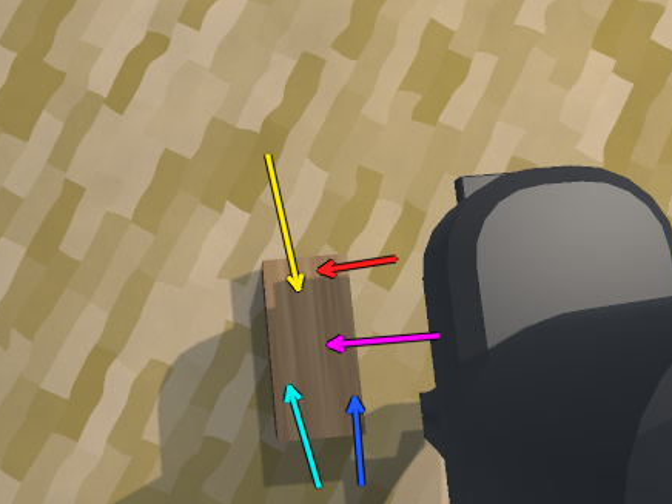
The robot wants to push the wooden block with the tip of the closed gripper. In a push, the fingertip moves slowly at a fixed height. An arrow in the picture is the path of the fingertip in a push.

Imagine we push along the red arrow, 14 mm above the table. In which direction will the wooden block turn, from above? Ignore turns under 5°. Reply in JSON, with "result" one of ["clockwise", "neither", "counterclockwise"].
{"result": "counterclockwise"}
